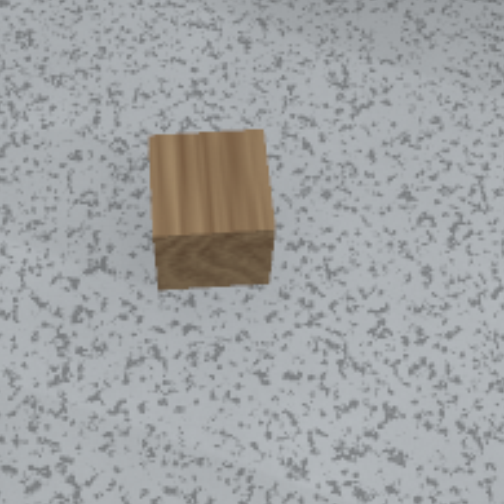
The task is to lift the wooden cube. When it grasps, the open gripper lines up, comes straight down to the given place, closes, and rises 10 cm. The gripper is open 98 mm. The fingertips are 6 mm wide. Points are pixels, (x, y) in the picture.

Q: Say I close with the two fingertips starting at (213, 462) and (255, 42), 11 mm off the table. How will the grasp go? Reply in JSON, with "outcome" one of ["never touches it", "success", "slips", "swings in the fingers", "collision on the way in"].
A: {"outcome": "success"}
